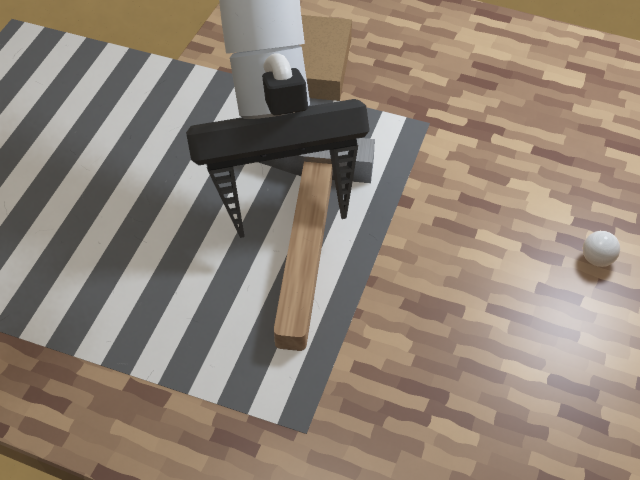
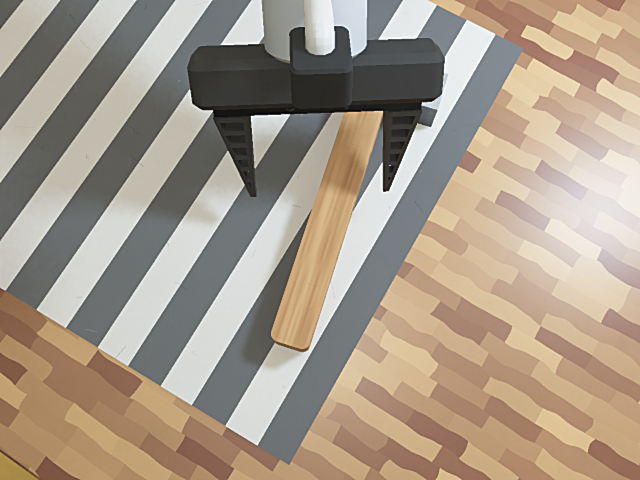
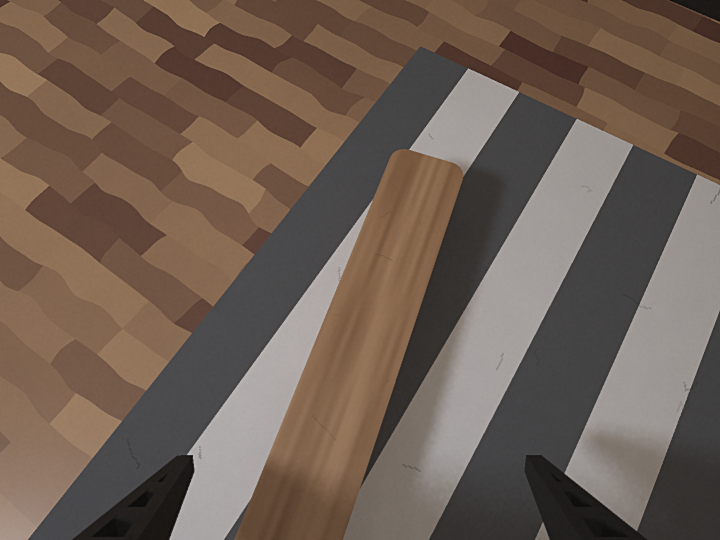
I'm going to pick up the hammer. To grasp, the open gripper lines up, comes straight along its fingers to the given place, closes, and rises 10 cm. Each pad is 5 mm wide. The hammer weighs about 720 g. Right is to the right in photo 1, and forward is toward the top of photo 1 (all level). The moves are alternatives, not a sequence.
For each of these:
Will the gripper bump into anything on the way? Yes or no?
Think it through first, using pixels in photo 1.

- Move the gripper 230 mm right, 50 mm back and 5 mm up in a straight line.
Path of the gripper's tip: [293, 227] to [563, 270]
Height above the table: 30 mm to 36 mm
Nothing is in the way.
Answer: No

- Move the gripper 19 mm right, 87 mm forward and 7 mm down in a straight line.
Path of the gripper's tip: [293, 227] to [315, 159]
Height above the table: 30 mm to 24 mm
After 61 mm, a finger hits the hammer at [359, 161].
Answer: Yes

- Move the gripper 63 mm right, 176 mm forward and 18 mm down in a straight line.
Path of the gripper's tip: [293, 227] to [358, 101]
Height above the table: 30 mm to 12 mm
After 61 mm, a finger hits the hammer at [367, 162].
Answer: Yes
